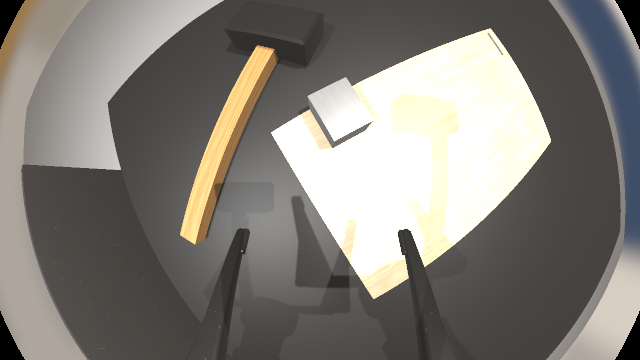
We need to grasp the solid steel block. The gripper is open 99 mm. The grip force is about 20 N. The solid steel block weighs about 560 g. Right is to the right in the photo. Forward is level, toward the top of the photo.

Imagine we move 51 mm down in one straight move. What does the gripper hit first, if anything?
Nothing

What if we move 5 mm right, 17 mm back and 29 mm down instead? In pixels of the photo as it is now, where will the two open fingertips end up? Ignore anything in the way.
(268, 243) and (391, 243)

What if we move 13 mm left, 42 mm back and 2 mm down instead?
(238, 283) and (375, 287)

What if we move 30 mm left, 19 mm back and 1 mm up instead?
(212, 252) and (352, 260)
